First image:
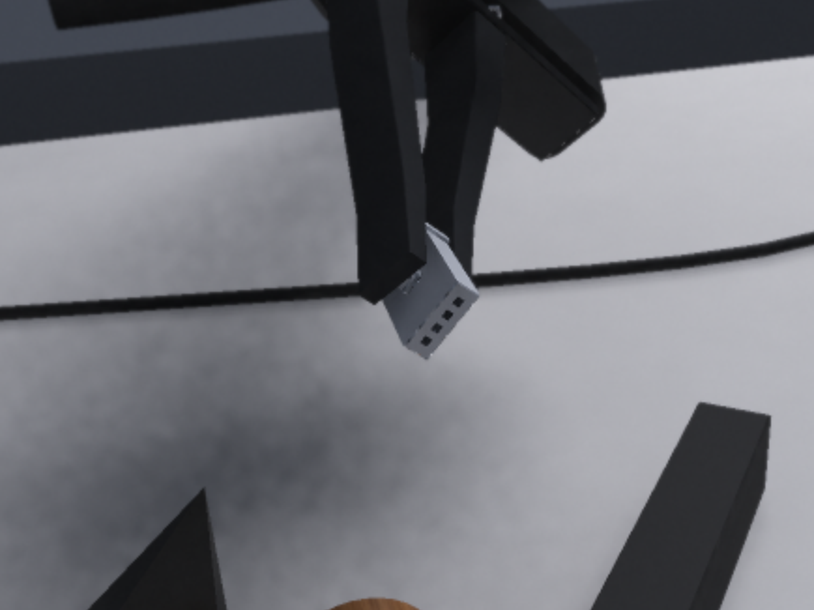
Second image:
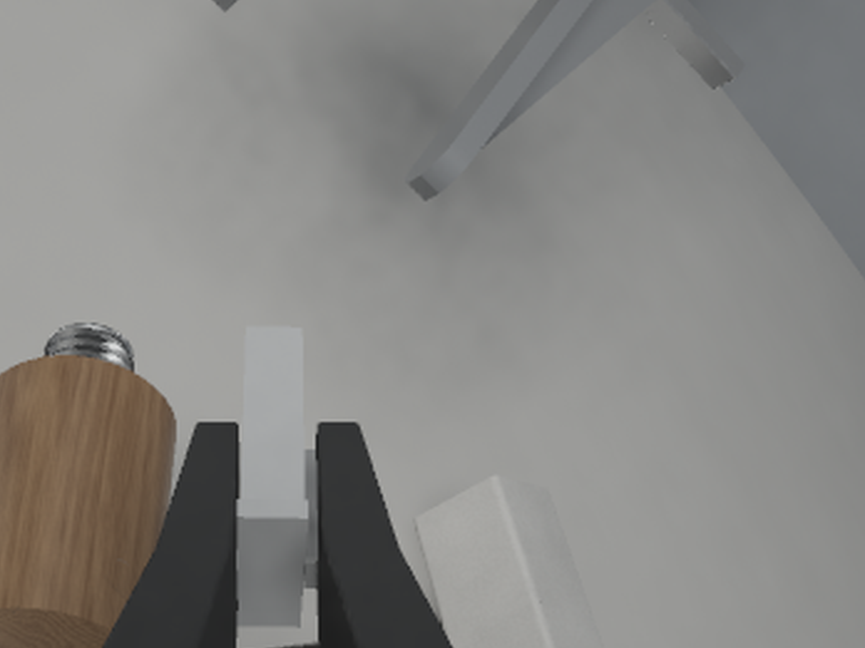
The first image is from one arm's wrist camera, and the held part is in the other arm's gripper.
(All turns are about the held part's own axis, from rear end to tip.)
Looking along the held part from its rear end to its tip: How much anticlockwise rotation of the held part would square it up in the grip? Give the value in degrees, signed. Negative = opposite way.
2
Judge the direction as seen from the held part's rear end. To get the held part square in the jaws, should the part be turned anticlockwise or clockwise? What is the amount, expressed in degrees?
anticlockwise, 2°
